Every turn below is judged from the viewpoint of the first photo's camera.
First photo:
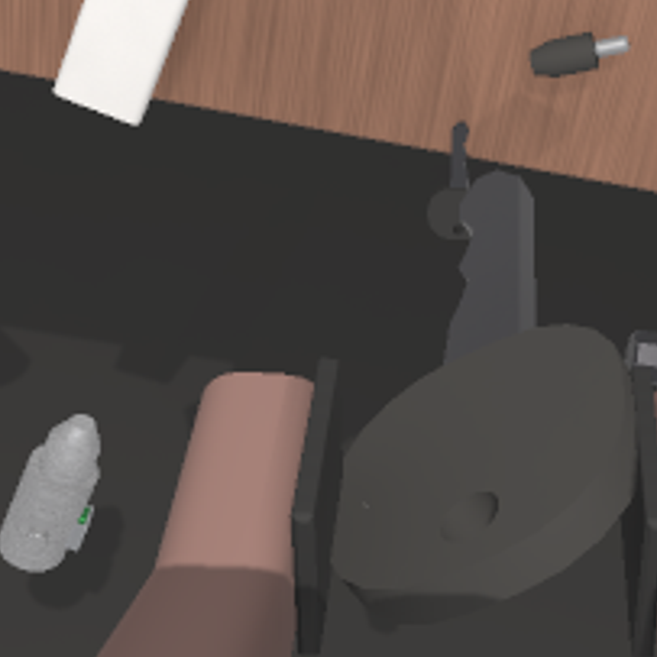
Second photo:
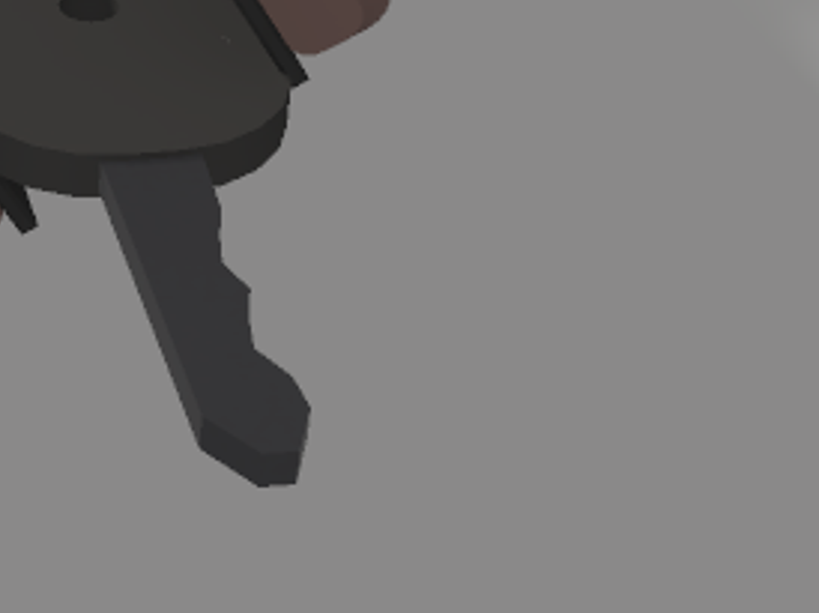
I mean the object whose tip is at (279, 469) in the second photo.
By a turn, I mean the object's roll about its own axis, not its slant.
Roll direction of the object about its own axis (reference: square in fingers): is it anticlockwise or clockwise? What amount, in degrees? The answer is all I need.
Anticlockwise, 31 degrees
